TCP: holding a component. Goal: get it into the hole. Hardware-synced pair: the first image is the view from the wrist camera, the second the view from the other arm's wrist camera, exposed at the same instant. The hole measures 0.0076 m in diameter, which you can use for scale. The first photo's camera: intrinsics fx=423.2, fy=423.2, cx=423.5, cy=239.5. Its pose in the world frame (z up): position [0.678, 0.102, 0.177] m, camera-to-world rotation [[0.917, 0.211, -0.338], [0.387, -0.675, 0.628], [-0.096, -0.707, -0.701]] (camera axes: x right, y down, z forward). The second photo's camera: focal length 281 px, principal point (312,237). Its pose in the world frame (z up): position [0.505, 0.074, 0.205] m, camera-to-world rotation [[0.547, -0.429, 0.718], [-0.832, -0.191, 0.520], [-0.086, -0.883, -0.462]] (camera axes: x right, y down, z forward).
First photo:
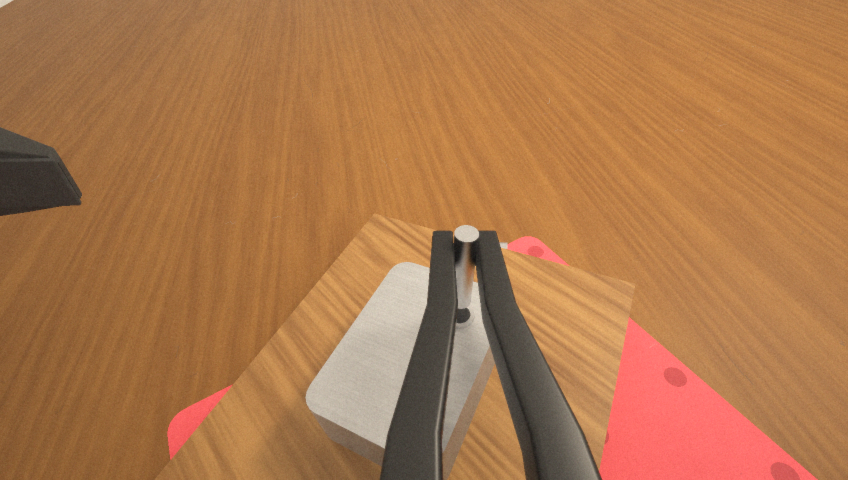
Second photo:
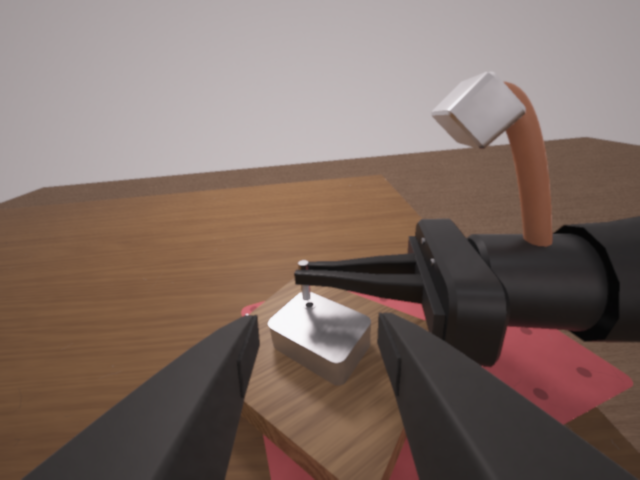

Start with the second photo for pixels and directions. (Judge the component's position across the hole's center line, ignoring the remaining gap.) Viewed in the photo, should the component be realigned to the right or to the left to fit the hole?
Right

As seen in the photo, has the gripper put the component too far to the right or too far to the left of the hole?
It has put it too far to the left.

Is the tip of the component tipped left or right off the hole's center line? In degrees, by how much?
Left, 1.3 degrees

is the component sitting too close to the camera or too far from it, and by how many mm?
too far from the camera, 1.1 mm

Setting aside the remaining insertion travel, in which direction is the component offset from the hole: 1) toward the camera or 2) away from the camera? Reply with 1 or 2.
2

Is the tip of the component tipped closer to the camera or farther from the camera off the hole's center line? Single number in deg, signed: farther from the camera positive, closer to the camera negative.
-5.2

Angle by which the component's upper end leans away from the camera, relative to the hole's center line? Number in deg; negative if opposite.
5.2

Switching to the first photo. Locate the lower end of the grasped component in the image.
(460,300)

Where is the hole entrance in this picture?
(459,314)

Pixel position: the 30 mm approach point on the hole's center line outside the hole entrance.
(456,257)

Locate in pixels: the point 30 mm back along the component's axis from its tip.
(466,239)

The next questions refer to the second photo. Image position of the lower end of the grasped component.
(306,298)

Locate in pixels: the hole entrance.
(309,304)

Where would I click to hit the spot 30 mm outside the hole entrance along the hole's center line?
(305,274)

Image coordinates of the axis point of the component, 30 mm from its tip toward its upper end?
(303,265)

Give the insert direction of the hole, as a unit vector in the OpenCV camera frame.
[0.09, 0.88, 0.46]

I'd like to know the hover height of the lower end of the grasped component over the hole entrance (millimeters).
5.6 mm

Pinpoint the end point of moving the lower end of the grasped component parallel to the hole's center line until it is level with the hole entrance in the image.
(307,303)

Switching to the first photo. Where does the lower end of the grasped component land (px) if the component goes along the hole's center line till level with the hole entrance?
(460,309)

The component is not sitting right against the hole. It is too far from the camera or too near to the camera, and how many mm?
Too far from the camera, by 1.9 mm.

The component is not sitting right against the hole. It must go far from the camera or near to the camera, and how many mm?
Near to the camera, by 1.9 mm.
